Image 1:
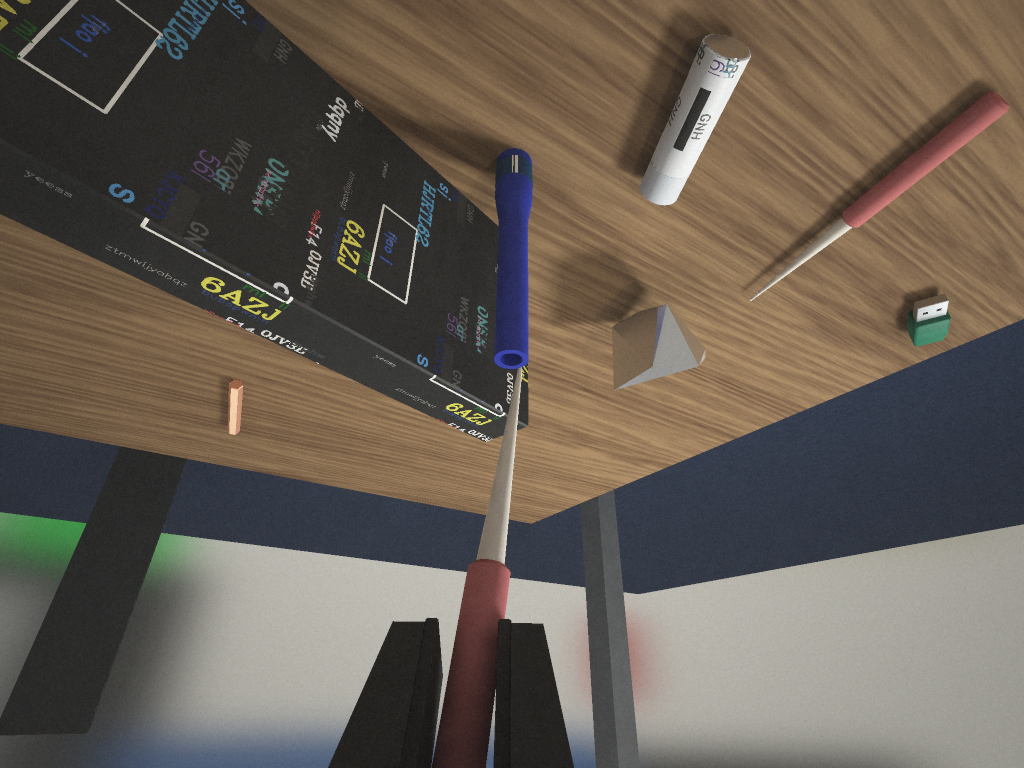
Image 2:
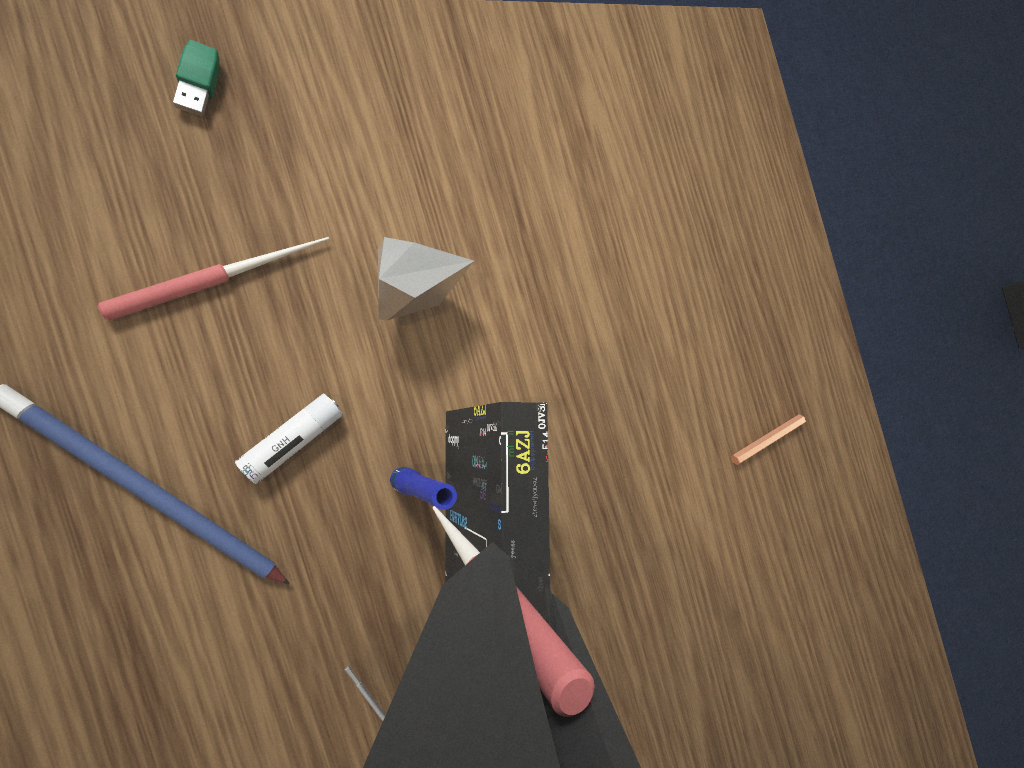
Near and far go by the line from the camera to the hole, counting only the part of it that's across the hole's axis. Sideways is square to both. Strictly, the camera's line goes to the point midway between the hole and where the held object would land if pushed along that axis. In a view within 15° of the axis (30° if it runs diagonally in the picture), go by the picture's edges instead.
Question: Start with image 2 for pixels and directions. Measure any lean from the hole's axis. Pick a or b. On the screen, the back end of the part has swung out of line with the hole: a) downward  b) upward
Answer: a
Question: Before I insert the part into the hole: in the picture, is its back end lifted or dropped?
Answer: Dropped
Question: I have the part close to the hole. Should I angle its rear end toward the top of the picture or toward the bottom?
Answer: Top
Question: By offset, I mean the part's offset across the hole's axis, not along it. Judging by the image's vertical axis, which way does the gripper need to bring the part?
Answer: Up
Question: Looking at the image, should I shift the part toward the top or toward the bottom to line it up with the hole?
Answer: Shift it toward the top of the image.
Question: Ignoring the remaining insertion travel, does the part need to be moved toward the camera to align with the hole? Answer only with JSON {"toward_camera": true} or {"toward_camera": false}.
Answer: {"toward_camera": false}
